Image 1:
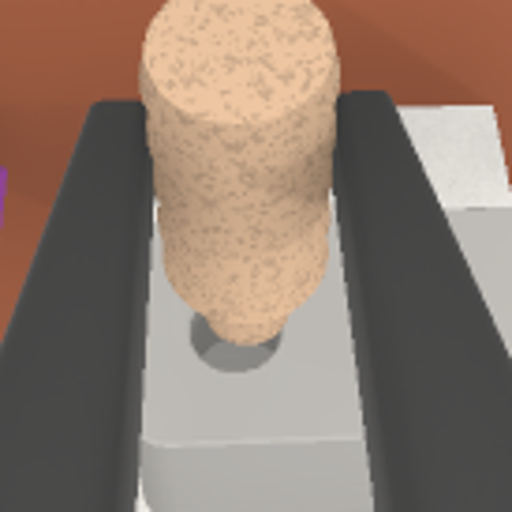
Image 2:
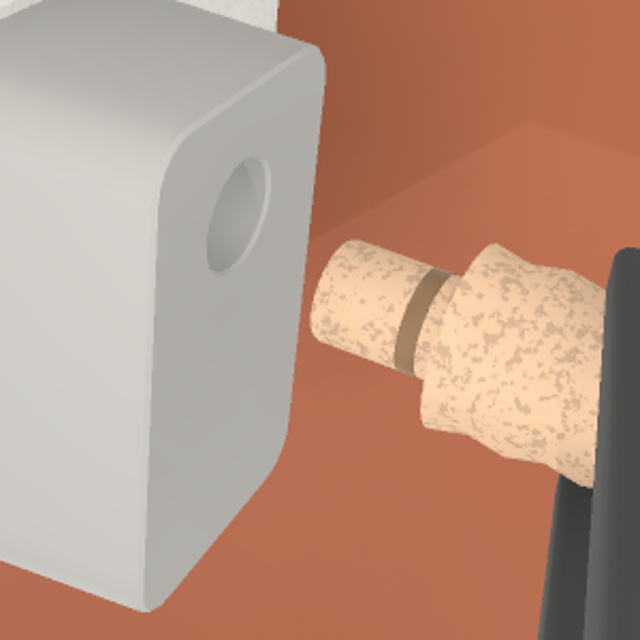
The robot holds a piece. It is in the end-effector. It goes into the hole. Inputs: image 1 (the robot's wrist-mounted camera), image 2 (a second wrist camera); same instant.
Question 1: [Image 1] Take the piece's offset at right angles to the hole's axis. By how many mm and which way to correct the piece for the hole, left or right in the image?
1 mm left
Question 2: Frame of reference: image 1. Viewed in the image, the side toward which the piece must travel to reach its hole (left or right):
Left
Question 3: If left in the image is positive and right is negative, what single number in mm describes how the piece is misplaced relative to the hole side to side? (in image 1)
-1 mm
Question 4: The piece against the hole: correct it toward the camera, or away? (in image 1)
away
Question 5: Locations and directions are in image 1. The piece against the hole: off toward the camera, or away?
toward the camera
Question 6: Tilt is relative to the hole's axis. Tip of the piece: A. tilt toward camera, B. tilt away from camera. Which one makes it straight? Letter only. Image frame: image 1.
A
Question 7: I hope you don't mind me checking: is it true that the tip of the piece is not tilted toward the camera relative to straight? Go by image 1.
Yes
